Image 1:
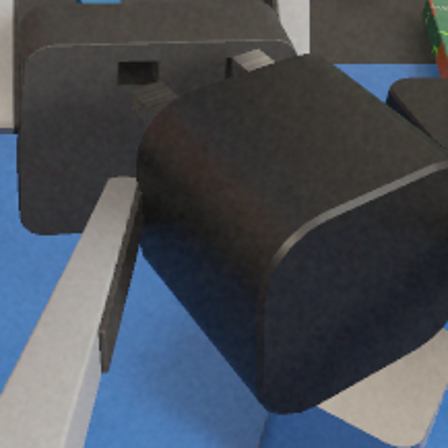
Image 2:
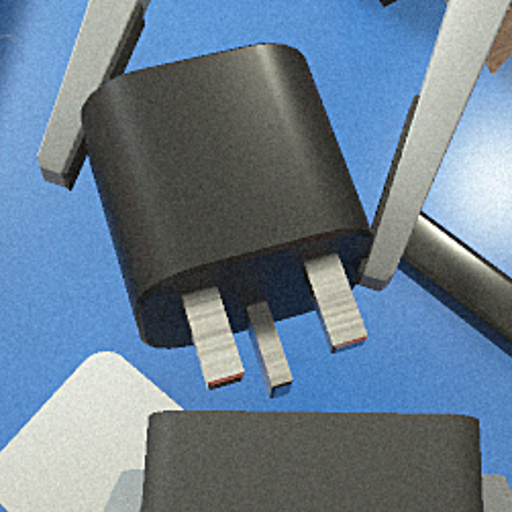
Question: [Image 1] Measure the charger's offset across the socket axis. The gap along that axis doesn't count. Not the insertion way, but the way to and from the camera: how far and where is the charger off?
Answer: 4 mm too close to the camera
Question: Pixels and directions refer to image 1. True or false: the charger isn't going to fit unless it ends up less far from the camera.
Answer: False
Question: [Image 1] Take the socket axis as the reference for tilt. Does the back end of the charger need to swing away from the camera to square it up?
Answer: No
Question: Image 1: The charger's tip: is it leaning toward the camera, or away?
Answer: toward
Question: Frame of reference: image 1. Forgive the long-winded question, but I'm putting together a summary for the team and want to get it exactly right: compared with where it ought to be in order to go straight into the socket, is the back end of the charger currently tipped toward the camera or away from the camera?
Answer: Away
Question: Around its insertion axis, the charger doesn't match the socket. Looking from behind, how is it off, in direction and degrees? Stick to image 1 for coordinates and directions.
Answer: Counter-clockwise by 6.0°
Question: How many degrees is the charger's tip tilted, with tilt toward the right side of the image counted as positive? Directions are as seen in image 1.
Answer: -18.3°
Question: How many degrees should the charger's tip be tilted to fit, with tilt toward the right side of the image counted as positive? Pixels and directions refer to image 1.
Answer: 18.3°
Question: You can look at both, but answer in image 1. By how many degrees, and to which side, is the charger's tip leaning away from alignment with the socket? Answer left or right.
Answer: 18.3 degrees, left
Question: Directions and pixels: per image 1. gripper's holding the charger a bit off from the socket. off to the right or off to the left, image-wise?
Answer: to the right
